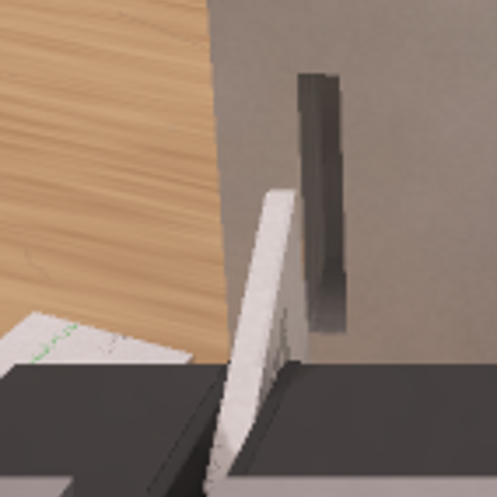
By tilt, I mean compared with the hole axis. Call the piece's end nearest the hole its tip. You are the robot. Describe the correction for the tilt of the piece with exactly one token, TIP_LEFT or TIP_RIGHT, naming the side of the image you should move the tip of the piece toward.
TIP_RIGHT

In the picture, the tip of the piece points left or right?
left

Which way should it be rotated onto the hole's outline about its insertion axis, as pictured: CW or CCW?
CW
